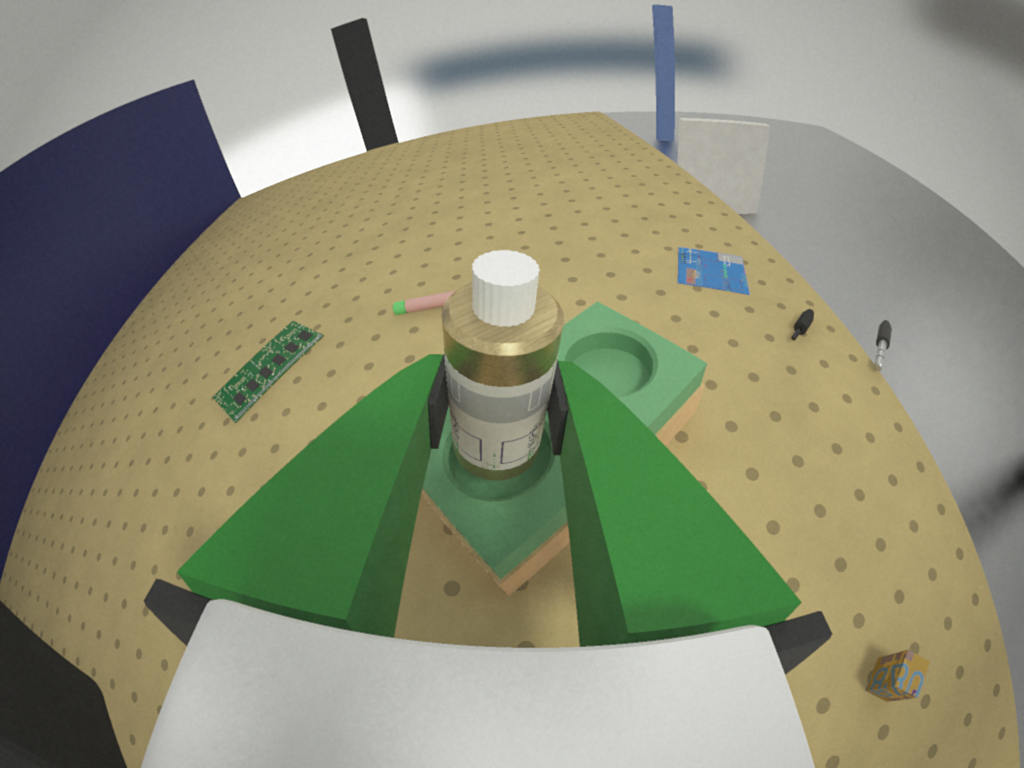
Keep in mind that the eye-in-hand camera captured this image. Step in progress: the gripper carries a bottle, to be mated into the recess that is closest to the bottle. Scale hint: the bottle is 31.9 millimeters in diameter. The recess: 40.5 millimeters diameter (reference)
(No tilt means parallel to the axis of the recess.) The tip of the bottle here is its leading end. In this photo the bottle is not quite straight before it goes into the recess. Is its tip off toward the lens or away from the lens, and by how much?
Away from the lens, 4°
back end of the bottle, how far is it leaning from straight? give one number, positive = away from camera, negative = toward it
-4°
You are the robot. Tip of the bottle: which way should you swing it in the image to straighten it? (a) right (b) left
a
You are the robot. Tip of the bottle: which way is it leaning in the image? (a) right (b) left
b
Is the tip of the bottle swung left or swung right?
It's swung left.
